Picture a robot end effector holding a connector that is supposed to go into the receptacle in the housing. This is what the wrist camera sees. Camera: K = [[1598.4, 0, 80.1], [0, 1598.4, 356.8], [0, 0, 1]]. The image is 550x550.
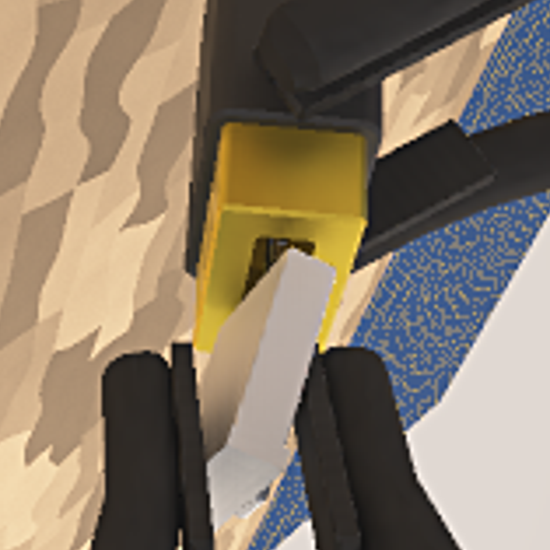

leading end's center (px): [276, 298]
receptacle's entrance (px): [272, 292]
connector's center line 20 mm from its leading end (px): [219, 479]
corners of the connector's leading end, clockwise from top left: [290, 244], [339, 266], [264, 347], [219, 326]
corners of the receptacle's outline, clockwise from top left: [256, 235], [316, 241], [288, 343], [233, 337]
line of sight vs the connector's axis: 57 degrees
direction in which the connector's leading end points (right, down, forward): [0.31, -0.82, 0.47]
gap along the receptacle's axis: 2 mm
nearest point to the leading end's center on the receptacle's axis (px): [272, 309]
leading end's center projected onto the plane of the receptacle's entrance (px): [277, 281]

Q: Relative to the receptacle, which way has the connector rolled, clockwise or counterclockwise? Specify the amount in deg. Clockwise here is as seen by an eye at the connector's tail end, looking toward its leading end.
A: clockwise, 15 degrees

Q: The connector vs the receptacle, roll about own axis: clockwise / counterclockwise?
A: clockwise

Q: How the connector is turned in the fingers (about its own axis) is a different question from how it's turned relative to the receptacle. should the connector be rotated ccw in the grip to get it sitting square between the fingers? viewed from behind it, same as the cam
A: yes

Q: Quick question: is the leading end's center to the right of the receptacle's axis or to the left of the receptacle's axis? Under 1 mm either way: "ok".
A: ok

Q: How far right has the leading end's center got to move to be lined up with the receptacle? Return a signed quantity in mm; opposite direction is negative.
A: 0

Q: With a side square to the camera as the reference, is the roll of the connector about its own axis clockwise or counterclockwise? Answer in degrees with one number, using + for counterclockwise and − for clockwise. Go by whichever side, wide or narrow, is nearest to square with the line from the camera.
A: -14

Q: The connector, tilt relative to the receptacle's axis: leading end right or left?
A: right

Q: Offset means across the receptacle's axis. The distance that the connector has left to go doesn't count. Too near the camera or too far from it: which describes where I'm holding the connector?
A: Too near the camera.
